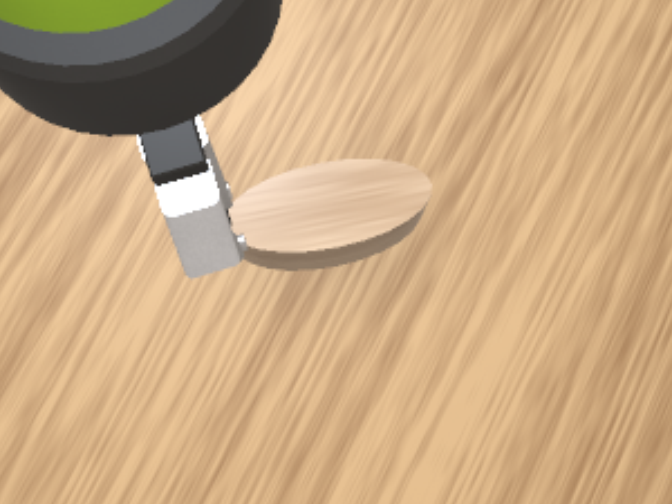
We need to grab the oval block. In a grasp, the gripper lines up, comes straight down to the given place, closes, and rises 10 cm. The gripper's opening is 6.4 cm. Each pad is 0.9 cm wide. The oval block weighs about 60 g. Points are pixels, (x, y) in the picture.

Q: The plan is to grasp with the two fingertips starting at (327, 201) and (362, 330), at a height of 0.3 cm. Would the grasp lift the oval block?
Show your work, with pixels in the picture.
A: Way in: a finger hits the oval block at (318, 178).
Answer: No.
